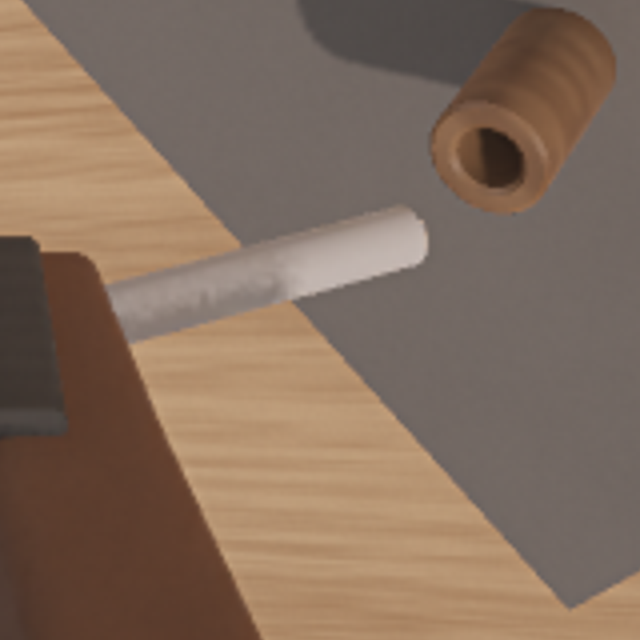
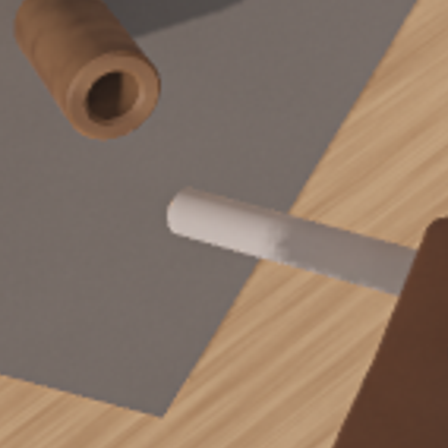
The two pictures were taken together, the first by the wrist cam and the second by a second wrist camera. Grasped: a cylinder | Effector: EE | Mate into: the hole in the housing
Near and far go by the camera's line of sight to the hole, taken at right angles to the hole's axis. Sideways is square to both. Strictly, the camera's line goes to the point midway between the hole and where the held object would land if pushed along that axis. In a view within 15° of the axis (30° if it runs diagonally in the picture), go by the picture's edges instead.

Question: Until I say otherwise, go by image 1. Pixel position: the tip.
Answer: (415,232)
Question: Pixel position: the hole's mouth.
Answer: (487,160)
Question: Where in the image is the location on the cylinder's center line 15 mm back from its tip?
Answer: (239,281)
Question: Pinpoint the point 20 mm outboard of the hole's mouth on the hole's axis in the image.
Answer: (398,286)
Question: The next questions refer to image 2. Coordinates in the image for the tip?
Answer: (177,209)
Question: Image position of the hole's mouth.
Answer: (115,97)
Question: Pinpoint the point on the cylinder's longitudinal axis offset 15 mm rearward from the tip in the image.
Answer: (314,247)
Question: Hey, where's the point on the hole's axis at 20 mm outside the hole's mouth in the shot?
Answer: (185,193)
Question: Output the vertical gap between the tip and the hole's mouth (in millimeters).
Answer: 17.4
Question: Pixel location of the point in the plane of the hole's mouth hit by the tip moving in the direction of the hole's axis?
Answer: (116,124)
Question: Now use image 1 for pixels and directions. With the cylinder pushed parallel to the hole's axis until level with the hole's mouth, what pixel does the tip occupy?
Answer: (492,126)
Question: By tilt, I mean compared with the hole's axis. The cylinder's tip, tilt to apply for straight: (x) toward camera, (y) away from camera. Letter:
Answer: y
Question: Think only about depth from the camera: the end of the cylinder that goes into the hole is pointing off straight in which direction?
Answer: Toward the camera
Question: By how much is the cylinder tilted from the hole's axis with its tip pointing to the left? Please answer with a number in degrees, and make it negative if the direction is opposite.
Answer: -30
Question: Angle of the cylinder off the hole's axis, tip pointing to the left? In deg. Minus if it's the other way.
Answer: -30
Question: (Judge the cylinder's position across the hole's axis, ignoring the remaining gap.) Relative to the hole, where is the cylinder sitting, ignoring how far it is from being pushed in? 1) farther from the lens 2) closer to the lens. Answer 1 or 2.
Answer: 2
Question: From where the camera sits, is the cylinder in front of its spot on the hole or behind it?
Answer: in front
